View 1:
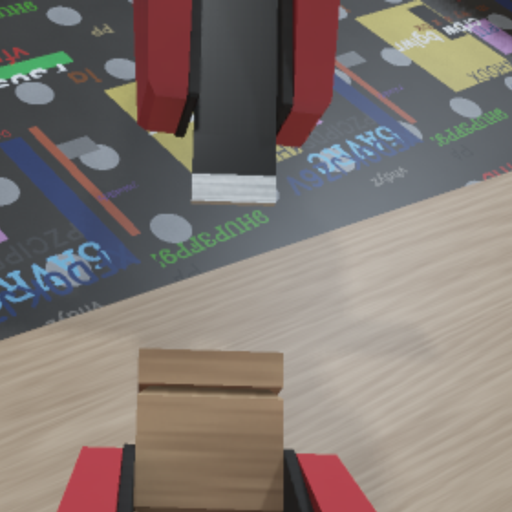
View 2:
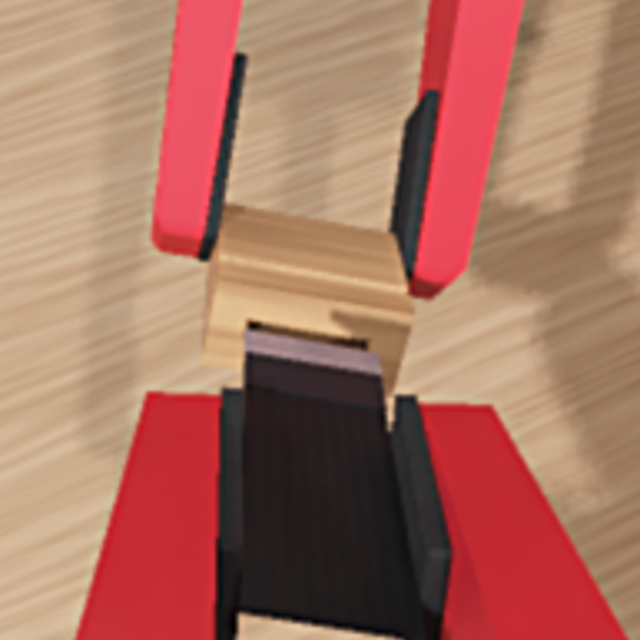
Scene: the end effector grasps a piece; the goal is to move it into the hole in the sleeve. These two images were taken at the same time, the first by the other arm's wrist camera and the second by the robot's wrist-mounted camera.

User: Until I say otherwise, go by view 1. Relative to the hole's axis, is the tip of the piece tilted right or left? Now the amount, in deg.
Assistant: 0°
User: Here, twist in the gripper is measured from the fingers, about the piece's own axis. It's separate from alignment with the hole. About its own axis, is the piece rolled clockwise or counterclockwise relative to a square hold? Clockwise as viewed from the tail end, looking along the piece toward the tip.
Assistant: clockwise
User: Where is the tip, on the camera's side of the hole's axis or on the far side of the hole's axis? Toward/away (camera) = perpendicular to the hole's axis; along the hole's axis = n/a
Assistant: camera's side
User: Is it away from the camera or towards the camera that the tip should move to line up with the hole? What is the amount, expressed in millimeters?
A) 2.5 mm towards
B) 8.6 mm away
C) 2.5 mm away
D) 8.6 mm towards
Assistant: B
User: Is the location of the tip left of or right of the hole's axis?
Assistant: right
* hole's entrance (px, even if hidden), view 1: (208, 359)
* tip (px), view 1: (233, 203)
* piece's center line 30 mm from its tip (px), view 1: (237, 11)
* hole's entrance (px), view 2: (306, 340)
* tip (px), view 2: (310, 347)
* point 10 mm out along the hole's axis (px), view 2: (310, 385)
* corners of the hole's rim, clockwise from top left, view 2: (248, 321), (368, 342), (364, 358), (244, 337)
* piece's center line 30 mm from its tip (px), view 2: (326, 543)
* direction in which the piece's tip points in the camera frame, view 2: [0.02, -0.49, 0.87]
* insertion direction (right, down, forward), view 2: [0.01, -0.49, 0.87]
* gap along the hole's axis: 20.2 mm
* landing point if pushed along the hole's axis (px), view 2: (302, 257)
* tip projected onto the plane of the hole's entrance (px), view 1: (231, 342)
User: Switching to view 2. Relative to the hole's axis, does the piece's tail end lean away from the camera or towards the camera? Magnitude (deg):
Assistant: 0°
